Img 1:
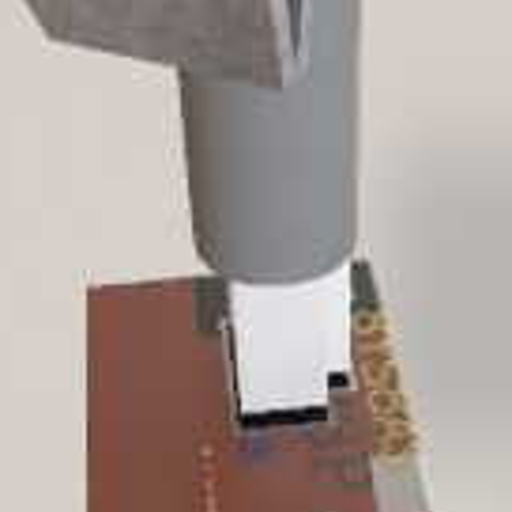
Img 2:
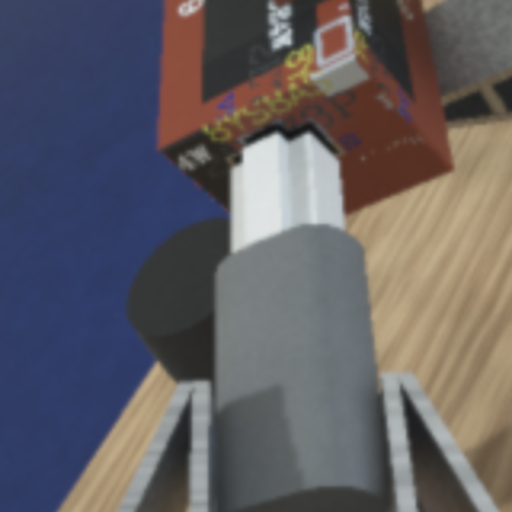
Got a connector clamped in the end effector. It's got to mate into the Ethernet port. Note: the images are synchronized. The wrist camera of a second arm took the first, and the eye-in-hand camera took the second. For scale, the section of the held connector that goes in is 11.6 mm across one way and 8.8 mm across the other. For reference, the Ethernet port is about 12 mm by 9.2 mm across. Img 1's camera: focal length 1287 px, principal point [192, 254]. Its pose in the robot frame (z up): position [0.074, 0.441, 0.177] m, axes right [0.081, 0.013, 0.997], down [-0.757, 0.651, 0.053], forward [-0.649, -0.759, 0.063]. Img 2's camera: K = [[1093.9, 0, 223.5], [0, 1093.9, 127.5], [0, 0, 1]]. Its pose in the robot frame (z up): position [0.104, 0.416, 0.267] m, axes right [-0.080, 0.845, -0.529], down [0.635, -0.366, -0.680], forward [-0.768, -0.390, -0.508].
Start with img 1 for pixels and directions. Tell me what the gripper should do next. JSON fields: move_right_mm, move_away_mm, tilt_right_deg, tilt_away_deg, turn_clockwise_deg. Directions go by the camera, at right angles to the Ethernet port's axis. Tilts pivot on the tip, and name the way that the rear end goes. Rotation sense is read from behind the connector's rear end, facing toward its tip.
{"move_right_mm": -0.1, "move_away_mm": -0.1, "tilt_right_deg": 0, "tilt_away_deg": 0, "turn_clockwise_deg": 0}

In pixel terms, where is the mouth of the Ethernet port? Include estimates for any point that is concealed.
[275, 370]

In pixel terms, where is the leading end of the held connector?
[276, 357]

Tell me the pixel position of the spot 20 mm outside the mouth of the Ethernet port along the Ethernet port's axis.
[266, 171]

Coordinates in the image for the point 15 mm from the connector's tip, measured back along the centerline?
[270, 209]

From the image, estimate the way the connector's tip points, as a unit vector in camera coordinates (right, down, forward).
[0.07, 0.76, 0.65]

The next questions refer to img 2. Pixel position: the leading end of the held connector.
[284, 163]

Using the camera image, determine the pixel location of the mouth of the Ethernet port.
[285, 155]

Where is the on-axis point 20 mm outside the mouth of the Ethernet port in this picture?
[292, 287]

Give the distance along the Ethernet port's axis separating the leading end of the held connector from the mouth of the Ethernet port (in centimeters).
0.1

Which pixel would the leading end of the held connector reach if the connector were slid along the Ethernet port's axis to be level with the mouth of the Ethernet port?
[284, 155]

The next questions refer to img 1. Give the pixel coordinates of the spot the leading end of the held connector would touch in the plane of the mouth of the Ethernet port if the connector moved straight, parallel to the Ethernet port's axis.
[276, 369]
